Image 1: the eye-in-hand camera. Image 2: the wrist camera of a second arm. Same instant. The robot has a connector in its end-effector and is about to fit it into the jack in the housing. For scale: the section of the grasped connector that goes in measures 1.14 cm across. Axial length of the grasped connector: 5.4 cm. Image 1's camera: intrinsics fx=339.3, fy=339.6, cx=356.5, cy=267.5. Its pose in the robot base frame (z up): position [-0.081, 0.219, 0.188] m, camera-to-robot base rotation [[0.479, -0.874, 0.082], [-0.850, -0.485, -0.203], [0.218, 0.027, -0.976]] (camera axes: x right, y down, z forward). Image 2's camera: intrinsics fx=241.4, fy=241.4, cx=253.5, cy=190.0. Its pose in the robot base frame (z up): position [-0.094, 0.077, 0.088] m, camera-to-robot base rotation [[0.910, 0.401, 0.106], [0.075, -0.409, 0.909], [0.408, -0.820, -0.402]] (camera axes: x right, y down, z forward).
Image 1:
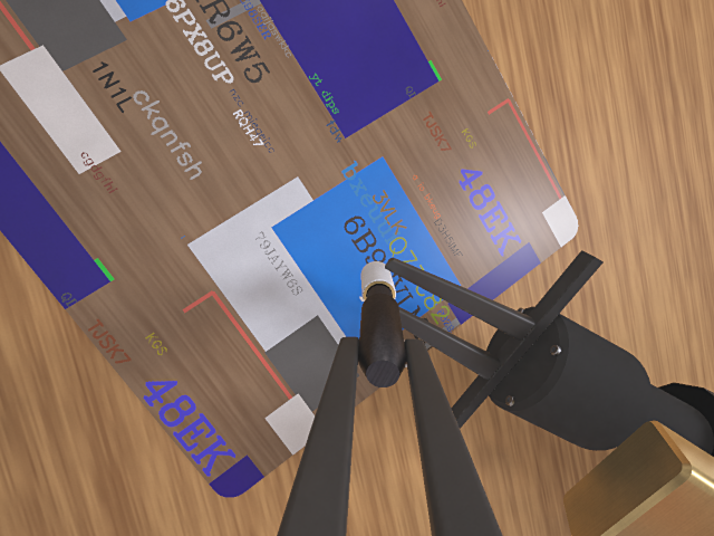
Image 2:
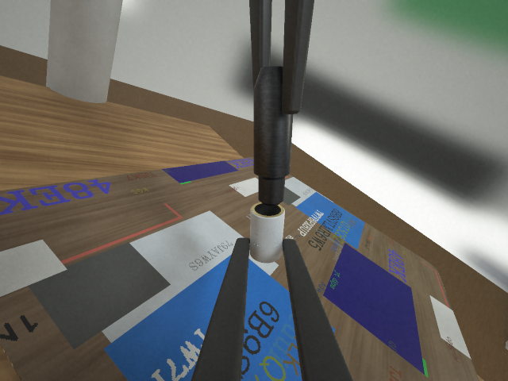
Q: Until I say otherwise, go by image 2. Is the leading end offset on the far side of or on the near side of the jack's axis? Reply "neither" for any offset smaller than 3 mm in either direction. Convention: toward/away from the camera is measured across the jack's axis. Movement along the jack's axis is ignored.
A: neither
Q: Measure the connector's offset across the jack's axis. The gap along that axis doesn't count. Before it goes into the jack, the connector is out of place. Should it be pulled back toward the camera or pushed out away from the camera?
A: Pulled back
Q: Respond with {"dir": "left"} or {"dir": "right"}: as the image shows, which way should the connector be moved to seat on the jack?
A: {"dir": "left"}
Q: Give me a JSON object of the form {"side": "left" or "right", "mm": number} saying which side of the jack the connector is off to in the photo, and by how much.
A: {"side": "right", "mm": 1.3}
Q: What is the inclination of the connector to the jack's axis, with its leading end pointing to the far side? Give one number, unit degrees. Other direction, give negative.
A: -3
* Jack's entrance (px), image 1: (379, 295)
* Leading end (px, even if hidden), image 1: (379, 295)
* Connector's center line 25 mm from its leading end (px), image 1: (380, 324)
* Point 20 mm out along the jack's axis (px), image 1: (382, 317)
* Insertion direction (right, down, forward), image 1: [-0.01, -0.36, 0.93]
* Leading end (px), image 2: (270, 202)
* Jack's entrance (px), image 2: (267, 209)
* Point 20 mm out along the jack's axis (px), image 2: (270, 166)
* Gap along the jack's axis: 3.1 mm
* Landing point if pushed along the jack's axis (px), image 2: (270, 208)
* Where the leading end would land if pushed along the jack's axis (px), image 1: (379, 292)
